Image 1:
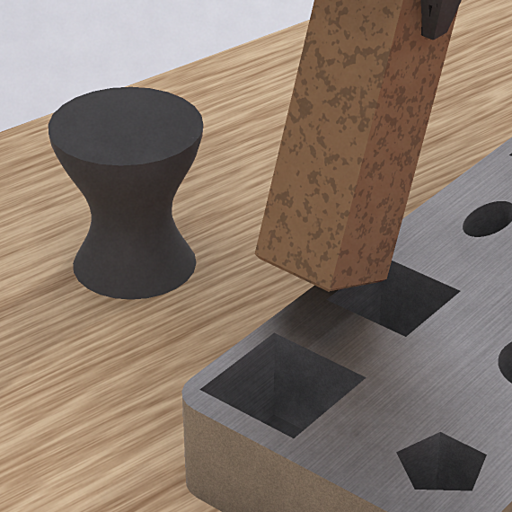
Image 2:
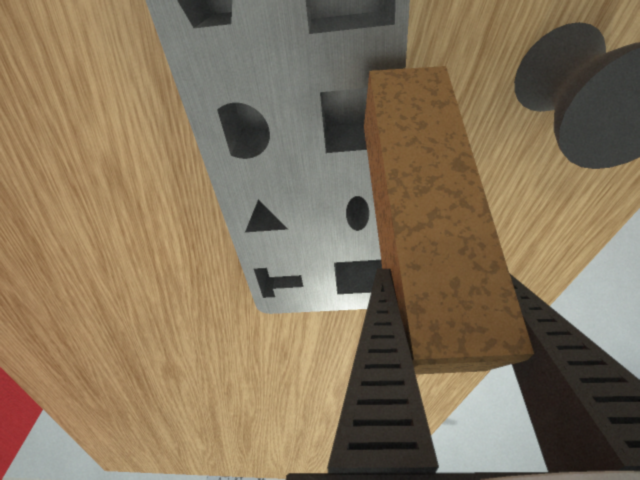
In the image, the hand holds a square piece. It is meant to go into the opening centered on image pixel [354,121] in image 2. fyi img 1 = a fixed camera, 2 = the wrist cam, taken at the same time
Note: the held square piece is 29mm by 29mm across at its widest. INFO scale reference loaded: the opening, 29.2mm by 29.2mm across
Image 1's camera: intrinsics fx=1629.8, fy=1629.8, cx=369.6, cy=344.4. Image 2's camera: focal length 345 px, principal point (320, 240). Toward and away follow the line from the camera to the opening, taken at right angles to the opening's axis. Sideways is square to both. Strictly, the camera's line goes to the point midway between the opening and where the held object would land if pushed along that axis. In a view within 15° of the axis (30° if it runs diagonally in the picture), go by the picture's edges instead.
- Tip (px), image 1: (320, 270)
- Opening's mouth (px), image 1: (393, 295)
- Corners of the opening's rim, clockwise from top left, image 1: (326, 299), (382, 256), (460, 291), (405, 337)
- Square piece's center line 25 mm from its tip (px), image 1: (339, 191)
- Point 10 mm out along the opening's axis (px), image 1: (395, 268)
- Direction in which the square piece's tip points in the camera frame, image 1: [-0.24, 0.91, 0.33]
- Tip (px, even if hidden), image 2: (400, 97)
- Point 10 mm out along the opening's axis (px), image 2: (356, 131)
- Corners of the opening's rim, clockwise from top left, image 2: (319, 92), (387, 85), (385, 148), (325, 153)
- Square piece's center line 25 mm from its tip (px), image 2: (410, 143)
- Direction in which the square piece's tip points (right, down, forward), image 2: [-0.04, -0.89, 0.45]
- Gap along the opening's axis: 7.1 mm
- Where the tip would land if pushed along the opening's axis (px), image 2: (398, 91)
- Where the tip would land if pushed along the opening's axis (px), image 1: (319, 289)
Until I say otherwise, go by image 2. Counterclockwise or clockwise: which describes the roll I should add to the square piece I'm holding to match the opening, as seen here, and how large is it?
Counterclockwise, 3°.
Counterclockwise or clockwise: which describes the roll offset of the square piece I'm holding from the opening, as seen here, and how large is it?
Clockwise, 3°.
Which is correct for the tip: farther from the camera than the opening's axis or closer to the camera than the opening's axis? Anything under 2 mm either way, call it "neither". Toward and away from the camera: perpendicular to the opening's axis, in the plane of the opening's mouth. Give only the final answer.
Closer
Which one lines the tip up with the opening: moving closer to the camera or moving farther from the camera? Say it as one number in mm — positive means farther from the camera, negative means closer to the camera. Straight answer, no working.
5.8
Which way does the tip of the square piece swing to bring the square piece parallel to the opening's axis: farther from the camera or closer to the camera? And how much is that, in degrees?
21° farther
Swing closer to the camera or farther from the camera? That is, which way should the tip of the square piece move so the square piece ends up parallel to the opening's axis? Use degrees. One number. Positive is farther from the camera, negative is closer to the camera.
21
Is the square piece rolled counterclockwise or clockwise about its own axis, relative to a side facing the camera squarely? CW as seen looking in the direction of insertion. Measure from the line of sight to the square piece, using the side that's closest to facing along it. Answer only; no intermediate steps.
Clockwise
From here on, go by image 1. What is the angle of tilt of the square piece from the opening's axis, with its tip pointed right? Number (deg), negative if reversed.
-12
